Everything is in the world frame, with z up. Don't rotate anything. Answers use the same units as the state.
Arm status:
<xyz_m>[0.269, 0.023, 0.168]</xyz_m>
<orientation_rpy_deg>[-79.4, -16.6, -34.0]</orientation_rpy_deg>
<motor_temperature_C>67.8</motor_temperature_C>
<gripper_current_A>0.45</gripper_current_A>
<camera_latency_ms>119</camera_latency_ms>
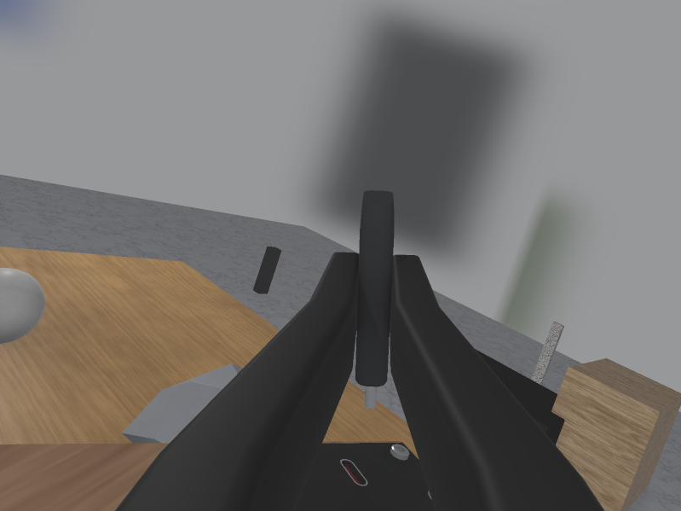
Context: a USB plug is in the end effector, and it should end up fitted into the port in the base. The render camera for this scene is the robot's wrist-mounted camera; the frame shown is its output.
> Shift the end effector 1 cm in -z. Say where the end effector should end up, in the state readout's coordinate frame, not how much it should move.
[0.269, 0.023, 0.158]

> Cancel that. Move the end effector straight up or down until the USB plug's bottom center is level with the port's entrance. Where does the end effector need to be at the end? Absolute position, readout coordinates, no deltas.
[0.269, 0.023, 0.150]

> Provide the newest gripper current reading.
0.45 A
